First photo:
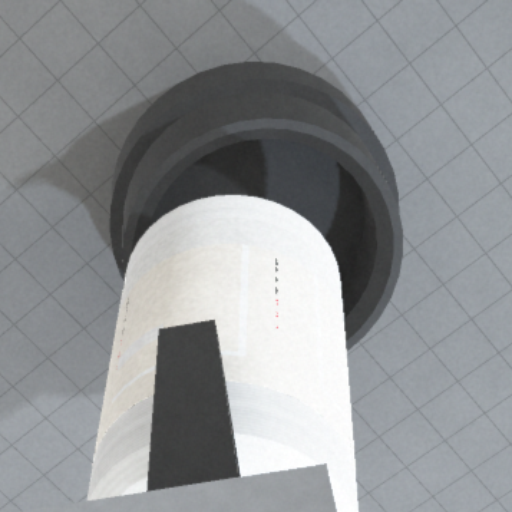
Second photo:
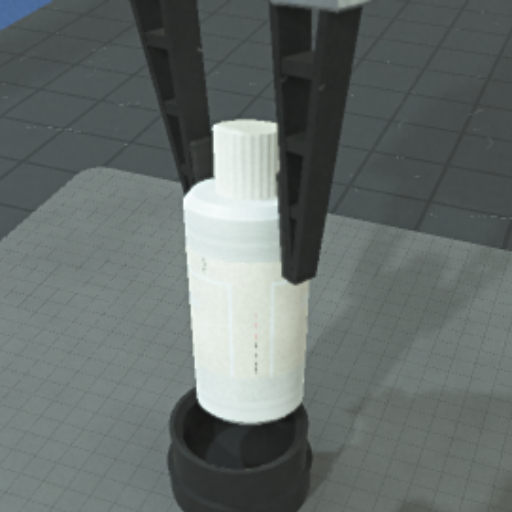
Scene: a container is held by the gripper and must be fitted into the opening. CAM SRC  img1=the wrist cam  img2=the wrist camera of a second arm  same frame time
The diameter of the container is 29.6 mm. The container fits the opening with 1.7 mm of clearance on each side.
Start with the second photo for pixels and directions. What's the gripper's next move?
Swing the container's tail end 11 degrees towards the camera, pivoting on its leading end. Move the container 3.3 mm left and 3.7 mm towards the camera. Then guide it straight in.
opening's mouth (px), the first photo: (262, 257)
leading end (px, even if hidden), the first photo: (232, 282)
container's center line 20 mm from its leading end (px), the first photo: (227, 368)
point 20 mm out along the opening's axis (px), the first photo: (276, 315)
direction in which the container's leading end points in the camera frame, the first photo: [0.09, -0.63, 0.77]
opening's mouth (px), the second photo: (239, 421)
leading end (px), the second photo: (250, 399)
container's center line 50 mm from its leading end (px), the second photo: (248, 204)
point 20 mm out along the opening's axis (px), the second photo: (237, 363)
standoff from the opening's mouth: 4.7 mm
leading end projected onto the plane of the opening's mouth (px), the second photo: (250, 412)
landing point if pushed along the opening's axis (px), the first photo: (229, 269)

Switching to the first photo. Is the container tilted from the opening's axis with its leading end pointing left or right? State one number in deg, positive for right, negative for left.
7

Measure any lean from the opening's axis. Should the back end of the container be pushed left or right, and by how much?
Right, 7°
